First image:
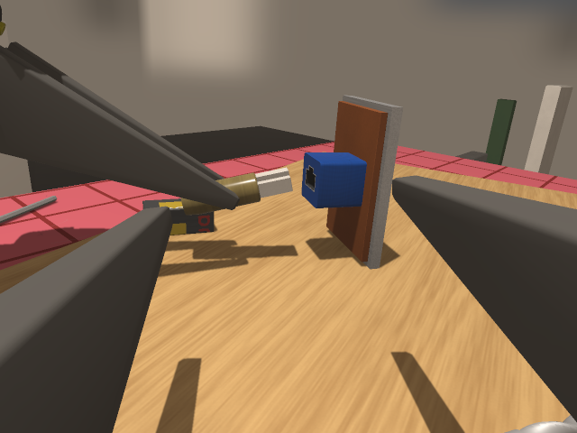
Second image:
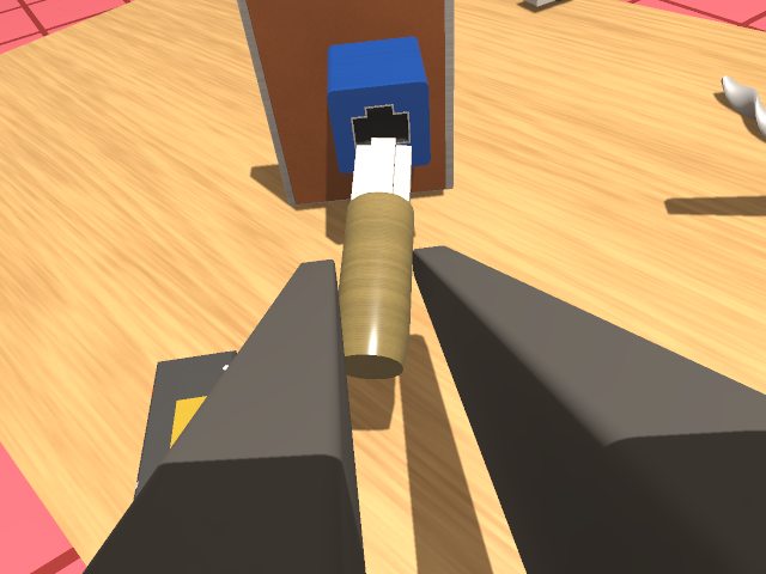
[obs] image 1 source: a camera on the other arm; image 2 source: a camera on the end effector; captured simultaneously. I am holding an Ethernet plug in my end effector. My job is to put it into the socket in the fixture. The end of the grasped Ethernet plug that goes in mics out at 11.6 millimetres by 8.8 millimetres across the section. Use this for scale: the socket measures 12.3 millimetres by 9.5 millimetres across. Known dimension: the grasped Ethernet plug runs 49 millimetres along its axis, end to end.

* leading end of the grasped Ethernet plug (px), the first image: [289, 180]
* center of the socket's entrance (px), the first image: [310, 179]
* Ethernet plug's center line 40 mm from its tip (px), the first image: [203, 198]
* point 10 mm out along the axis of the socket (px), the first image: [289, 180]
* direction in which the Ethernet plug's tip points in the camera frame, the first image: [0.97, -0.21, 0.09]
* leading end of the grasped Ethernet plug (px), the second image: [384, 155]
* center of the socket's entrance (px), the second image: [381, 130]
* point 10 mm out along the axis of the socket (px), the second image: [384, 155]
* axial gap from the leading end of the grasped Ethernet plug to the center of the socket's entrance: 10.2 mm
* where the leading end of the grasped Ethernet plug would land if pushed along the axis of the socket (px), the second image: [382, 129]
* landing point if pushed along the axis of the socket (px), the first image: [310, 179]

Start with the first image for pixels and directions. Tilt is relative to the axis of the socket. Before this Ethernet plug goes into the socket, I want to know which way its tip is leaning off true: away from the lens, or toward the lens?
Toward the lens

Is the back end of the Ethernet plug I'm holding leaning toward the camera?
No.

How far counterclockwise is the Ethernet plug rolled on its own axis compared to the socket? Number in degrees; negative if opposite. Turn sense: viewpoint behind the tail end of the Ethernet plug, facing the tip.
-2

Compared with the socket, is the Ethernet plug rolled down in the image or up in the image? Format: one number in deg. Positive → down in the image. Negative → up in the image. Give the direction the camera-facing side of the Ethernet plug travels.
2

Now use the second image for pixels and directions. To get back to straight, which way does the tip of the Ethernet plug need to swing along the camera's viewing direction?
Away from the camera

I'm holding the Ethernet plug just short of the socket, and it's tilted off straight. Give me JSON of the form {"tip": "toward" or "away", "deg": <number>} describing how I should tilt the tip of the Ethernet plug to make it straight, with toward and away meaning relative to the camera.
{"tip": "away", "deg": 13}

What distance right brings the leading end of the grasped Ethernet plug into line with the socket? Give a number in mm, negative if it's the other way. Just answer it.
-0.2

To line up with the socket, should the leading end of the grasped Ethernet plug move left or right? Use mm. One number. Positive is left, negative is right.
0.2
